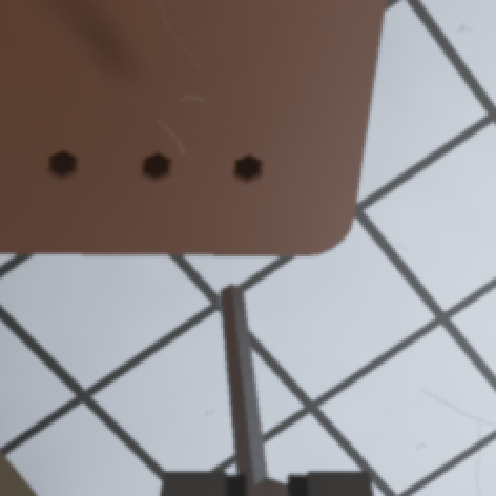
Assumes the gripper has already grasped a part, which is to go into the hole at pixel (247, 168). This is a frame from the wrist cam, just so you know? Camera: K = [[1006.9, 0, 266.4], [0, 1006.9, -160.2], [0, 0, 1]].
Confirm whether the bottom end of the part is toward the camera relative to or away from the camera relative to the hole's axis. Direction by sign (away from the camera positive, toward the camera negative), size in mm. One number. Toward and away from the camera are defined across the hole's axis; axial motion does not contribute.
4.9
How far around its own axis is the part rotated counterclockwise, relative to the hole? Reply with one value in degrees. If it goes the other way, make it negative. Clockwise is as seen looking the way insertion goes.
6
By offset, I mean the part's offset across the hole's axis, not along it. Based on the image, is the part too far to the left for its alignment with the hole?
Yes
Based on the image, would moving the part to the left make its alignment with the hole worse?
Yes
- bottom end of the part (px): (231, 294)
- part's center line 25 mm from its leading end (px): (250, 462)
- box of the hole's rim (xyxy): [234, 156, 260, 180]
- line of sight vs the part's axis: 39 degrees
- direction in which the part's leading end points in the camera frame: [-0.11, -0.26, 0.96]
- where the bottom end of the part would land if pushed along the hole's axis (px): (219, 204)
